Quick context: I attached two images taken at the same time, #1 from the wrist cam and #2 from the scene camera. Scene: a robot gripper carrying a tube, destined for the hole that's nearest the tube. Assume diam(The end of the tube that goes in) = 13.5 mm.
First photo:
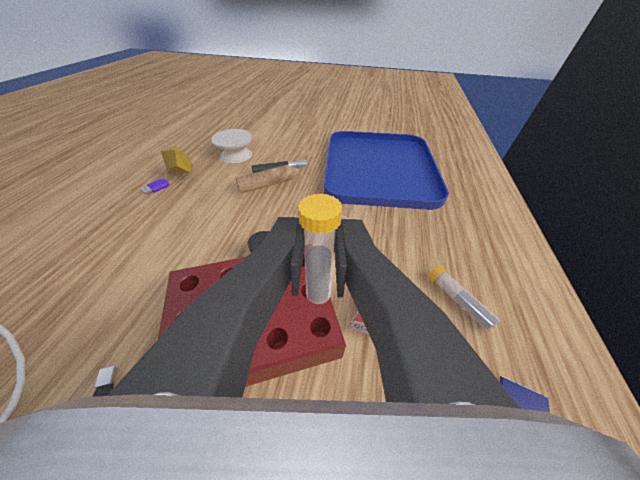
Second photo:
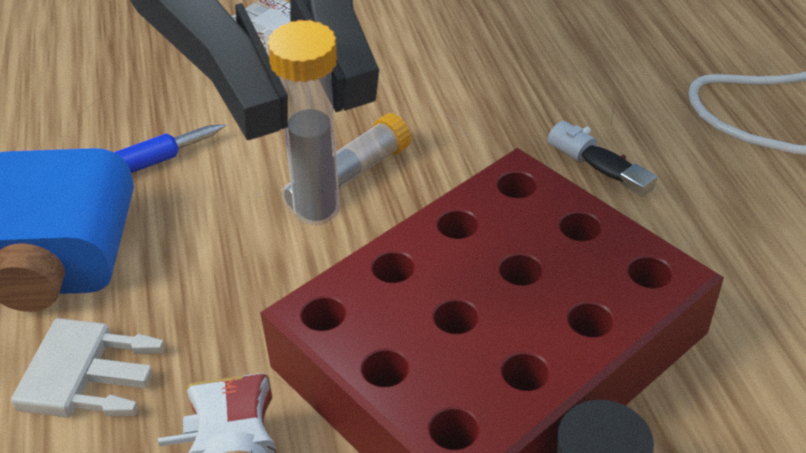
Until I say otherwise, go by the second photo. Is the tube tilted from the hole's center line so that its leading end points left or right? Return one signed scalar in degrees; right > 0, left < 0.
-1
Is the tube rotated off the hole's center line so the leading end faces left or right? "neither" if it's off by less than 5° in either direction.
neither
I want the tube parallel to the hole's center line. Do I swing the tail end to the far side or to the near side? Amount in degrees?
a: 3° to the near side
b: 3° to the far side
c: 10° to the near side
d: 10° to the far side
b
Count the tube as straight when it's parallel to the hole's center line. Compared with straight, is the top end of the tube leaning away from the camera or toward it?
Toward
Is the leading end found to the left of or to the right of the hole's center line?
right
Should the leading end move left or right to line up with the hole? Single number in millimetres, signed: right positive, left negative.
-1.8
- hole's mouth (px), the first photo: (320,326)
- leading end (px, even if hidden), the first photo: (318,294)
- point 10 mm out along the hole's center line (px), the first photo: (320,320)
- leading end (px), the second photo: (316,210)
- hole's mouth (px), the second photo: (323,313)
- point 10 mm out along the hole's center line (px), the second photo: (320,292)
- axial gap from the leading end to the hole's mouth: 45.3 mm
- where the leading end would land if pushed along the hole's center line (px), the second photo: (328,311)
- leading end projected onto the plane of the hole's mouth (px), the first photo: (317,326)
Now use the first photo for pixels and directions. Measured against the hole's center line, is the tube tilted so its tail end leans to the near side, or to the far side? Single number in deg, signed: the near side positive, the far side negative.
-3
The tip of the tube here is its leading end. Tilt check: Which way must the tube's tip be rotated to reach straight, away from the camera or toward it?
The tip must be rotated 3° away from the camera.
